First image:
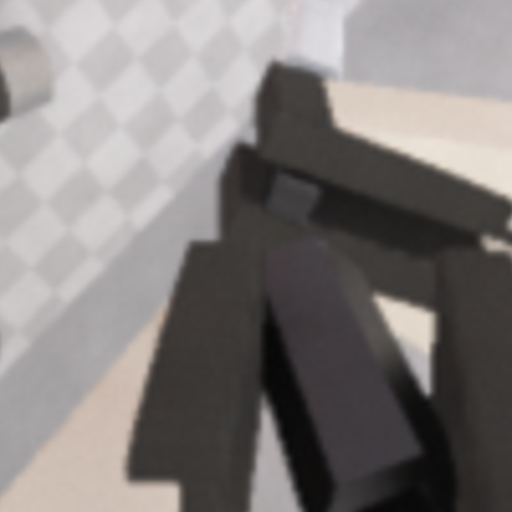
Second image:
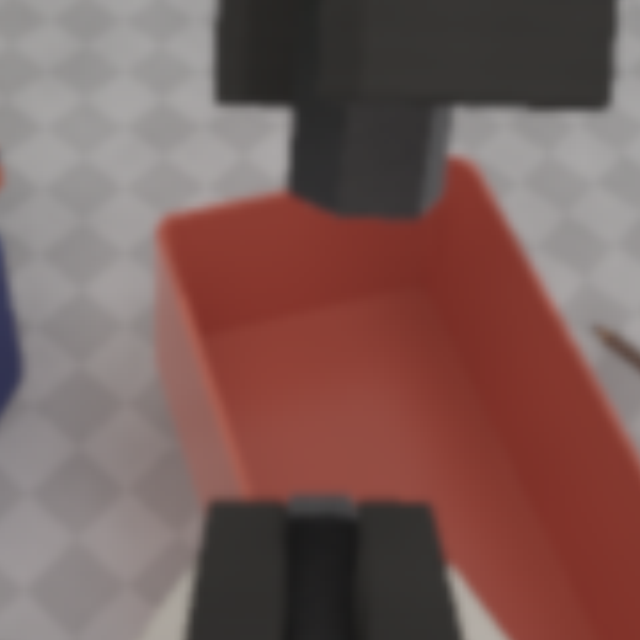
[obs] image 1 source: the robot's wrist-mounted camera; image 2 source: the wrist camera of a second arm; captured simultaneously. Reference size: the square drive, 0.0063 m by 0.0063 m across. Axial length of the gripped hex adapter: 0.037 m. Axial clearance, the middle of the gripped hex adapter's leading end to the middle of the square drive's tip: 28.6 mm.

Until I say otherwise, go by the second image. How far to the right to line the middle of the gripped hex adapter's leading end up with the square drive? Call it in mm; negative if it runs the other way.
-4
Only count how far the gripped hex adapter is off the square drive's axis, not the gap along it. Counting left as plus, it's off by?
-4 mm
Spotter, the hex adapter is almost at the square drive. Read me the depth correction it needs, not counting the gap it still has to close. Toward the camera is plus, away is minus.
-1 mm
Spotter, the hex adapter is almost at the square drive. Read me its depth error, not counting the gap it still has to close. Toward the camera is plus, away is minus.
+1 mm
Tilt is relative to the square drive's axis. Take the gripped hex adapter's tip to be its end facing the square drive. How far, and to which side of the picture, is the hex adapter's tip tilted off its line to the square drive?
5° to the left
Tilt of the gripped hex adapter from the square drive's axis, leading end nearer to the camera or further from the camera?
Further
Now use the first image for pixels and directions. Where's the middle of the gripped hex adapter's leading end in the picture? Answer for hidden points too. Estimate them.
(299, 290)
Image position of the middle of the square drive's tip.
(290, 201)
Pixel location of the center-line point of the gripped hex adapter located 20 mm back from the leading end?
(345, 400)
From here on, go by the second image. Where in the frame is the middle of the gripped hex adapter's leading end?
(364, 197)
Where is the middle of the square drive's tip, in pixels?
(321, 503)
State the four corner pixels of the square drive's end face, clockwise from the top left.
(287, 491), (353, 492), (357, 515), (286, 514)
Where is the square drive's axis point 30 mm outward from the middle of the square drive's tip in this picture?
(324, 180)
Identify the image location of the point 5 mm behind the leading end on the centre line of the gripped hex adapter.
(370, 143)
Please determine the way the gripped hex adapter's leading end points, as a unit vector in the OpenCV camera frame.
[-0.07, 0.93, 0.37]
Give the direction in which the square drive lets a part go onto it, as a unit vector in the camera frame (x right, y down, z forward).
[0.00, 0.99, 0.12]
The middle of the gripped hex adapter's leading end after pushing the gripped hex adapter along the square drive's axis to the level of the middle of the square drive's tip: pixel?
(359, 508)
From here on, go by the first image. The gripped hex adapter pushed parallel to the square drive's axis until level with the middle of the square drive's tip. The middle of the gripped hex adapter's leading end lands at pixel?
(310, 184)
